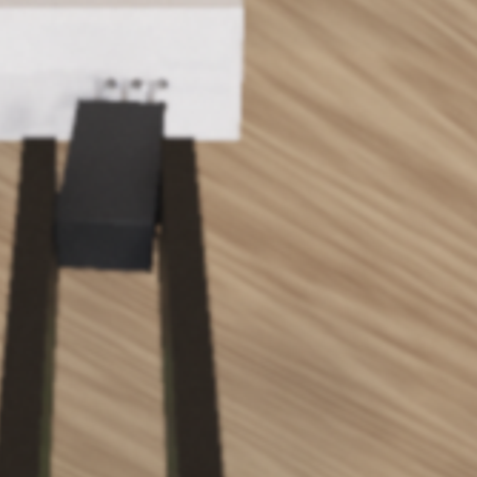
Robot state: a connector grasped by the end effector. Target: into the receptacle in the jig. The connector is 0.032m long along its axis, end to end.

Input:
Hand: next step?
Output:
Swing the connector's back end 3.6° to the right and 5.0° nearer to the camera, pivoting on its tip. Move the connector 1.4 mm to the right and 3.0 mm further from the camera. Then guide it straight in.
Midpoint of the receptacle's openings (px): [136, 95]
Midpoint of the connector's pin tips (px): [126, 93]
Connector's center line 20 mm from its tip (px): [112, 185]
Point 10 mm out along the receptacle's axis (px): [135, 133]
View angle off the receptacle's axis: 29.9°
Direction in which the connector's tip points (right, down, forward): [0.09, -0.63, 0.77]
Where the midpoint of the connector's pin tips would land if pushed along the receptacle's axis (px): [126, 76]
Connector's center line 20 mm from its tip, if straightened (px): [123, 174]
